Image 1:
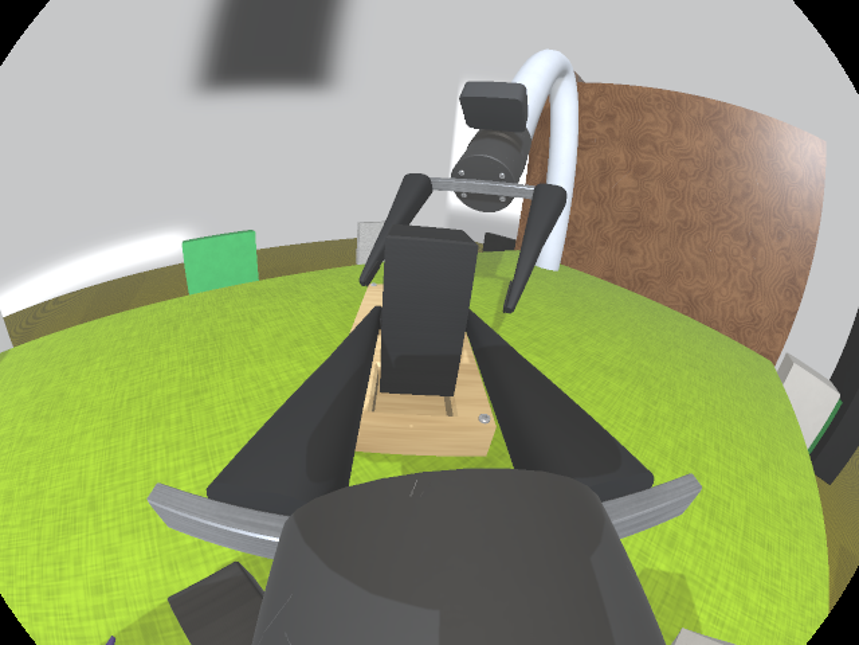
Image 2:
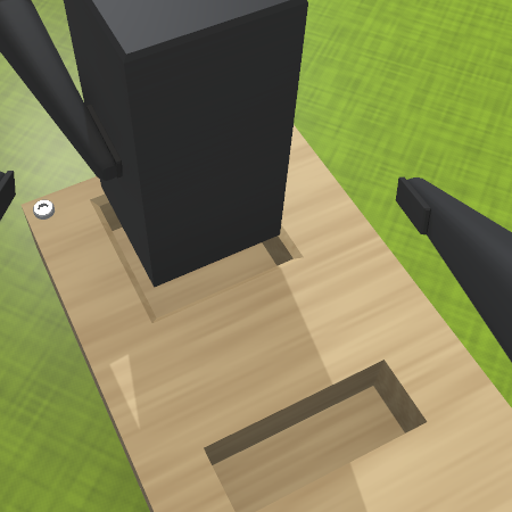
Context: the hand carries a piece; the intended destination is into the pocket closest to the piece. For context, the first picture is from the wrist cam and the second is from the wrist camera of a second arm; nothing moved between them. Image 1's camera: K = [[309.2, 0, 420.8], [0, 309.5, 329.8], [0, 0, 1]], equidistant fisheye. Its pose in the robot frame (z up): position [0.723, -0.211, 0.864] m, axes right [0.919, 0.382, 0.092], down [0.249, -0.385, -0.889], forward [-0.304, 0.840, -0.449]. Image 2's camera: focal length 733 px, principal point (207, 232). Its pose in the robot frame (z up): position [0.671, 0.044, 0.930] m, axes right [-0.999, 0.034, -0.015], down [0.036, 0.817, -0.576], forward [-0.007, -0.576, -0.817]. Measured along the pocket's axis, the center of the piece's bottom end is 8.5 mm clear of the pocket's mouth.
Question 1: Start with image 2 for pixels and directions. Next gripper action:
It's lined up and straight, so push it straight in.
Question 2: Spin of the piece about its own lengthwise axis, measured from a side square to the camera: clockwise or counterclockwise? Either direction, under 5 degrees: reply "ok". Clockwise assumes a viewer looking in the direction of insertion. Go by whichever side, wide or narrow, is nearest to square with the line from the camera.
counterclockwise
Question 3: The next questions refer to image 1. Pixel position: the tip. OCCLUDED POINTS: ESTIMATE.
(416, 374)
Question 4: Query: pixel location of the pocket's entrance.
(412, 387)
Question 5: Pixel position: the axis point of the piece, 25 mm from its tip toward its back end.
(420, 335)
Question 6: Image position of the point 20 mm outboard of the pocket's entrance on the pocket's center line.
(415, 357)
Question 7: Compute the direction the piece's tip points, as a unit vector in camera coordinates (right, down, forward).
[-0.09, 0.89, 0.45]
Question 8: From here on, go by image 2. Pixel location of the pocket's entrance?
(193, 227)
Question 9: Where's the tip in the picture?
(188, 212)
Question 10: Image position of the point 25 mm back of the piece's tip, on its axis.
(185, 152)
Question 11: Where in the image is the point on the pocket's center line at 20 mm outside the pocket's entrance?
(191, 184)
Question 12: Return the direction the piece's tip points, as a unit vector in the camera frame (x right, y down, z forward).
[0.01, 0.58, 0.82]
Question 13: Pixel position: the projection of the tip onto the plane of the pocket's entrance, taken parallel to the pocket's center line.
(189, 229)
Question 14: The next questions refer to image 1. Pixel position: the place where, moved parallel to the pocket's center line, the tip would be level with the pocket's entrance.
(415, 387)
